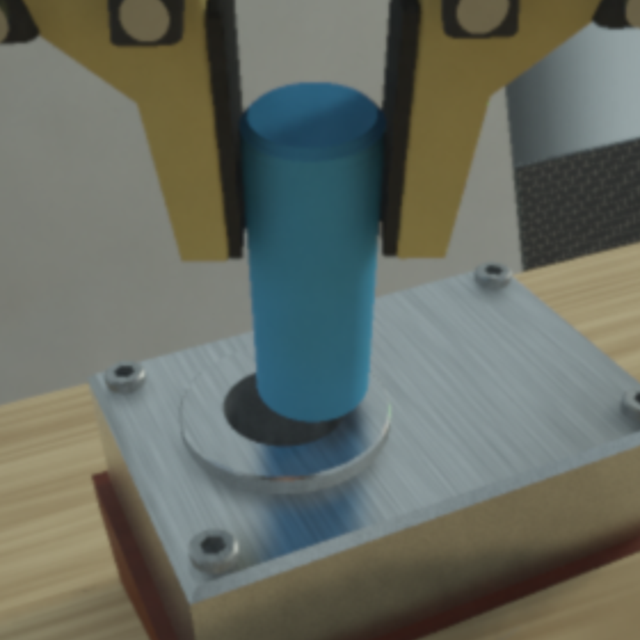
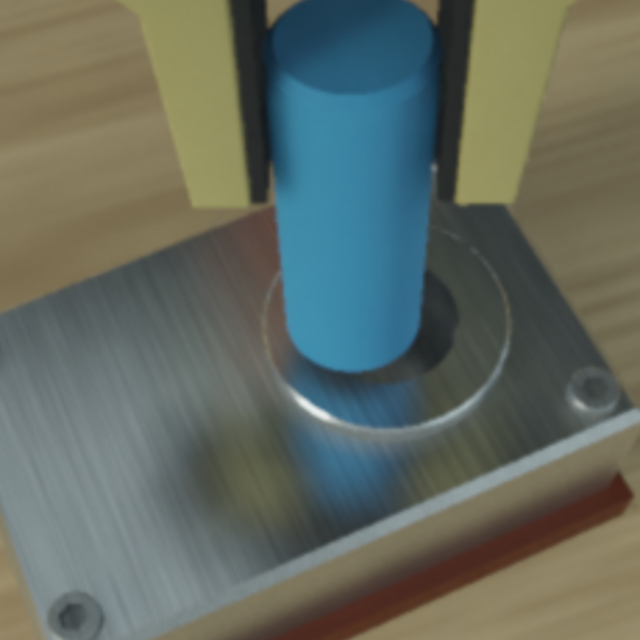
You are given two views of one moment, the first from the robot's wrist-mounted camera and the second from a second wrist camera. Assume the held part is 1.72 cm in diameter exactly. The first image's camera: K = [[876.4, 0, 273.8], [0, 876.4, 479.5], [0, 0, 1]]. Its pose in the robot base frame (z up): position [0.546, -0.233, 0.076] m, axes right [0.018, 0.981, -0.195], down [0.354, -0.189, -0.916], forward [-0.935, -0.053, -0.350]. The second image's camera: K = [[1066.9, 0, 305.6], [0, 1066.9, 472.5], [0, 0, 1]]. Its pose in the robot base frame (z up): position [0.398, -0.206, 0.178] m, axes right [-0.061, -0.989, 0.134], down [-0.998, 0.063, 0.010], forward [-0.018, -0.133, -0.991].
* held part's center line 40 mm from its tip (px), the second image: [352, 72]
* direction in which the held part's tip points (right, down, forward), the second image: [0.04, 0.48, 0.88]
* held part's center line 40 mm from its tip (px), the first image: [312, 144]
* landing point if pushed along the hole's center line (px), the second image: [353, 330]
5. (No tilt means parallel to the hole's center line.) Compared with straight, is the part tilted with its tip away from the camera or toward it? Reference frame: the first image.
It's tilted with its tip away from the camera.
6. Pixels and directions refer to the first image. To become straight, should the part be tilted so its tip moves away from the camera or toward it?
It should be tilted so its tip moves toward the camera.
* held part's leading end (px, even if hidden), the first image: [312, 385]
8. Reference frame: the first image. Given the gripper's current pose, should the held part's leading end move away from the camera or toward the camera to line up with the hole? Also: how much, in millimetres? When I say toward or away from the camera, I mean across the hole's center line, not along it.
toward, 1.6 mm
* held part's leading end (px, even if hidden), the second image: [352, 321]
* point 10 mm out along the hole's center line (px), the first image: [283, 352]
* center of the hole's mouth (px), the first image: [284, 404]
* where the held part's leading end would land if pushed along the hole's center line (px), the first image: [312, 397]
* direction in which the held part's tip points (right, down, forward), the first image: [0.04, 0.63, 0.77]
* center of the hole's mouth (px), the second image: [385, 319]
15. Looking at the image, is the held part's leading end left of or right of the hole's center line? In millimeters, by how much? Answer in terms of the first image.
right, 4.4 mm
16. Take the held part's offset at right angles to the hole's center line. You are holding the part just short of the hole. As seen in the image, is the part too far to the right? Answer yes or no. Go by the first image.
Yes
